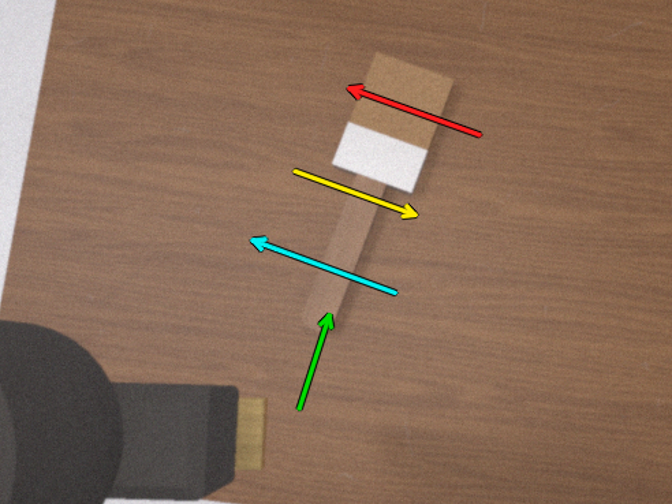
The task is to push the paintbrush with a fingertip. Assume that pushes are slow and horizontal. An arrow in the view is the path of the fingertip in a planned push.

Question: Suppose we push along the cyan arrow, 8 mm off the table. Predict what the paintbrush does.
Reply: It slides, and turns clockwise by about 40° (seen from above).
